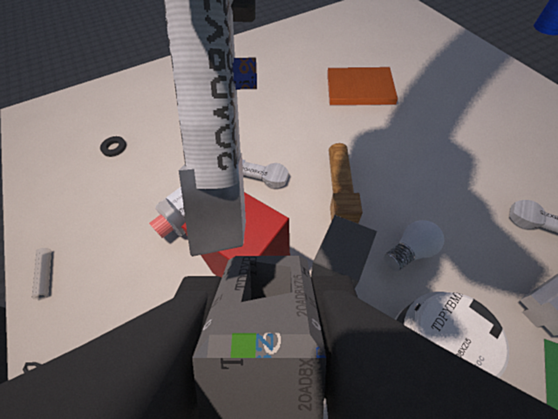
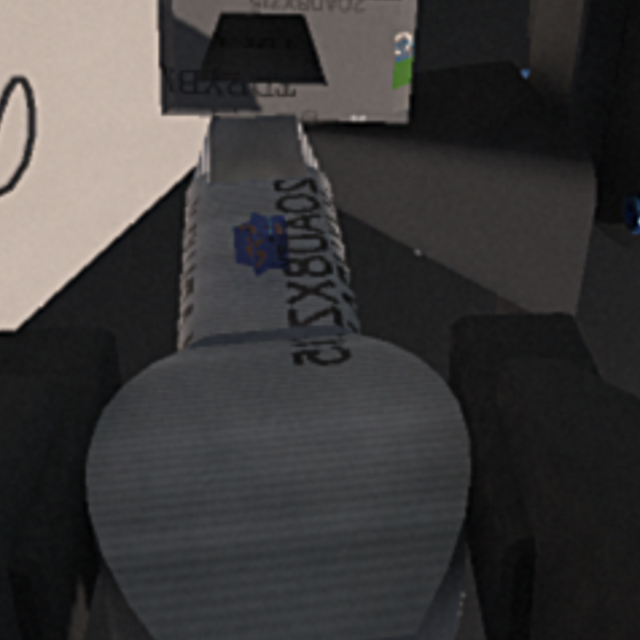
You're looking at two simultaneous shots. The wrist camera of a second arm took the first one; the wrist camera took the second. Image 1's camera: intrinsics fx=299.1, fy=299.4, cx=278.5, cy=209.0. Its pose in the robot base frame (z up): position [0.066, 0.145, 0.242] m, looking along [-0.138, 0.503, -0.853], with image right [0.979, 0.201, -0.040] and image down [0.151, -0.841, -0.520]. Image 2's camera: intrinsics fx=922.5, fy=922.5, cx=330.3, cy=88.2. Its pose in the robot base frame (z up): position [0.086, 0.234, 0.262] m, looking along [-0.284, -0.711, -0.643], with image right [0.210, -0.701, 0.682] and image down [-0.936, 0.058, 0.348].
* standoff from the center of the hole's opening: 9 mm
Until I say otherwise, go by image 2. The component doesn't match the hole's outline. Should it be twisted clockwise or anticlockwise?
clockwise
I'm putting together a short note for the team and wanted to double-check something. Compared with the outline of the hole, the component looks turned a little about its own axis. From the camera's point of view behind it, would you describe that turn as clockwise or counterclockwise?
Counterclockwise
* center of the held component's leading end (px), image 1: (222, 235)
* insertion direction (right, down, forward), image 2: [-0.02, -0.40, 0.92]
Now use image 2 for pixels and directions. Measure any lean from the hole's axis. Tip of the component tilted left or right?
Left
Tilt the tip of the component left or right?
Right
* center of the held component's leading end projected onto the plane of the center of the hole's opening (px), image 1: (224, 278)
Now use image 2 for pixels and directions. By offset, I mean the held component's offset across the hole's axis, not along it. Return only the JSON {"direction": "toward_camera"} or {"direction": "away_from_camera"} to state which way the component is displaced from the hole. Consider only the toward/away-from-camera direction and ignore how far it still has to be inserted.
{"direction": "away_from_camera"}
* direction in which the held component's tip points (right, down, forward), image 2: [-0.11, -0.41, 0.91]
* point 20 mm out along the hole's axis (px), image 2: (252, 123)
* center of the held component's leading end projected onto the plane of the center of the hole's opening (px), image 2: (259, 115)
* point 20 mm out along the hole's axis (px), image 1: (267, 176)
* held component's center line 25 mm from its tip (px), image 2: (265, 281)
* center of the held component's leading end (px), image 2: (255, 148)
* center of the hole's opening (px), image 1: (268, 278)
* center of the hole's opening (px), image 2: (262, 48)
